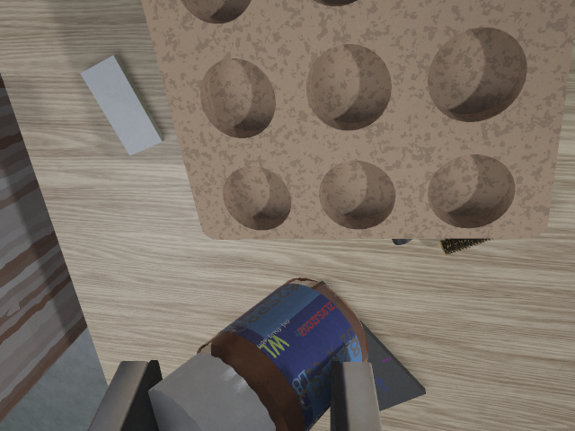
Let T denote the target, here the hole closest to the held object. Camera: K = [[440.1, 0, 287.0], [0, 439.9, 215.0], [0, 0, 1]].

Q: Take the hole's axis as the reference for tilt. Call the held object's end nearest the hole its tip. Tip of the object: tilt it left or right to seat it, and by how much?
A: Left by 27.0°
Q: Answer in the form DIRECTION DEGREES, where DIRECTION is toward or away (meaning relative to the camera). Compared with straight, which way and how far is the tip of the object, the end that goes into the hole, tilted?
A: toward 6.1
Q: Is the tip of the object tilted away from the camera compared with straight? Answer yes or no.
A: no
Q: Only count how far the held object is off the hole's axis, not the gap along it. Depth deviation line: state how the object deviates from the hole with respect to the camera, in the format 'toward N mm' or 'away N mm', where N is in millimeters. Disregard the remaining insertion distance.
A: toward 5.1 mm
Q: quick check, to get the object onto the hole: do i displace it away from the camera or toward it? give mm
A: away from the camera, 5.1 mm
